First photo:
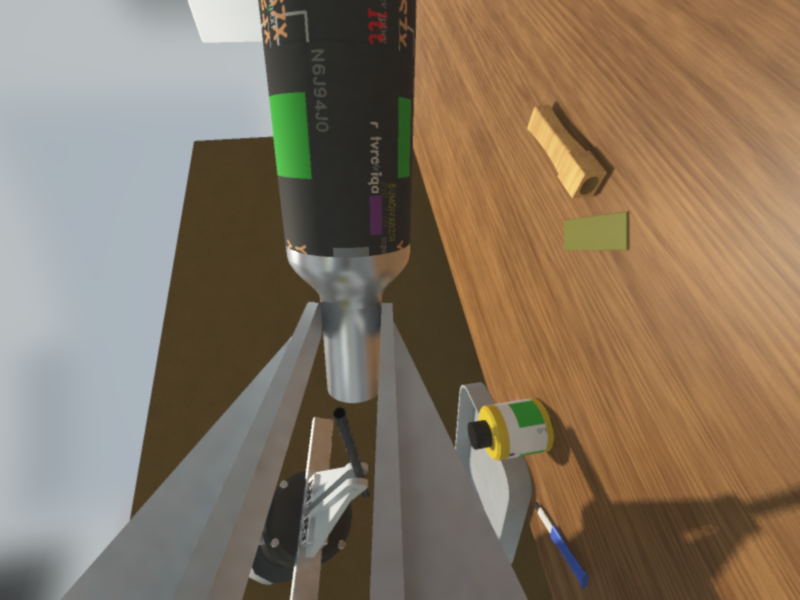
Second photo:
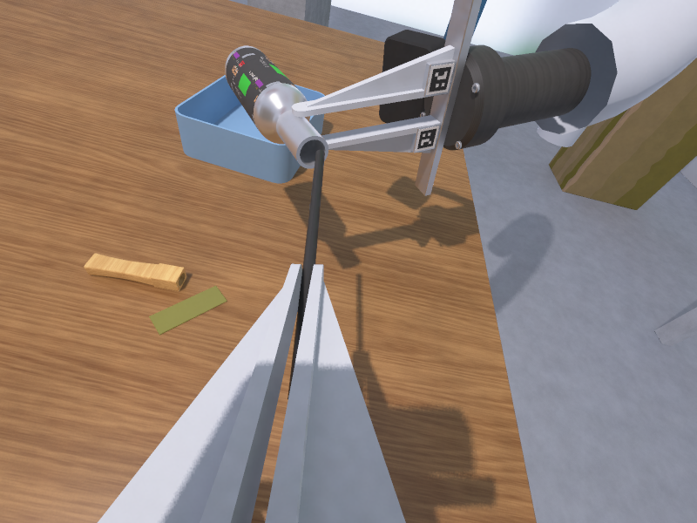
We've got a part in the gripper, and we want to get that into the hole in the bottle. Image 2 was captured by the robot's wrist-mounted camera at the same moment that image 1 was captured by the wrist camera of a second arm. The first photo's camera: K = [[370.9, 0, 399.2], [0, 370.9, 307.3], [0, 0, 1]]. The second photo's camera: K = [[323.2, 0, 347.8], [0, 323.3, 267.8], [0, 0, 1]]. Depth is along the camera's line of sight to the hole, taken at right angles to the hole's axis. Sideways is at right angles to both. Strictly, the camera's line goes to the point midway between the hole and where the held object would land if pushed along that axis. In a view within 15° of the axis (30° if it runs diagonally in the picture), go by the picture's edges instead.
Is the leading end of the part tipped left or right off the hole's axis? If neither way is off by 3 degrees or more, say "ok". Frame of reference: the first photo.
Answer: left

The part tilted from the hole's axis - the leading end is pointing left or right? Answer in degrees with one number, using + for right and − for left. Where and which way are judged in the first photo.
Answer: -5

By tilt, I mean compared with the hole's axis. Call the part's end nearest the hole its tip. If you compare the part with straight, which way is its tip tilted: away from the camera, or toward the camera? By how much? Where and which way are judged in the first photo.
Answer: Toward the camera, 26 degrees

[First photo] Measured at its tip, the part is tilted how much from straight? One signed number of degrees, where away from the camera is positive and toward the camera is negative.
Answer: -26°

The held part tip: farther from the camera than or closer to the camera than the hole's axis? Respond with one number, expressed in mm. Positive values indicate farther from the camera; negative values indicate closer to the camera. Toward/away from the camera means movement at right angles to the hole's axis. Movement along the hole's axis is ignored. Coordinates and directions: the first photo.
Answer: 1.3

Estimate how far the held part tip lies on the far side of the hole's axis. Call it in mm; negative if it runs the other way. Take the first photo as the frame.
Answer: 1.3
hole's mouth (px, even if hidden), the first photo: (355, 385)
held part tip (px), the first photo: (339, 413)
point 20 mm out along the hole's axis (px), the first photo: (357, 433)
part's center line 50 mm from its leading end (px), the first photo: (354, 459)
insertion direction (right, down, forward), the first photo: [0.01, -0.92, -0.40]
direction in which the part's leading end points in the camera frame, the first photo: [-0.01, -0.63, -0.77]
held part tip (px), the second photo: (320, 153)
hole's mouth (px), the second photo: (312, 152)
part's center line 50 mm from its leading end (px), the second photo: (312, 228)
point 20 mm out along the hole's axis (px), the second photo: (329, 173)
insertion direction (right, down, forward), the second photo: [-0.45, -0.69, 0.57]
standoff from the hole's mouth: 11.6 mm
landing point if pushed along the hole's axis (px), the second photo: (311, 142)
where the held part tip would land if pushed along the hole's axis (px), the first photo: (337, 384)

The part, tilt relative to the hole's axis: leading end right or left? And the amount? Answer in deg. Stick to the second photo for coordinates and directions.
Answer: right, 24 degrees

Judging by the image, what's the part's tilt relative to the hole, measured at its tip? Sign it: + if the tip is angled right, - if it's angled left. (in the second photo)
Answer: 24°

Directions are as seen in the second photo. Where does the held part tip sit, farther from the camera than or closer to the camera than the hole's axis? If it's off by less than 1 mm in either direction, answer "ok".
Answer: closer

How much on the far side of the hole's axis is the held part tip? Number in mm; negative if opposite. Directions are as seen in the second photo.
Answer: -5.2
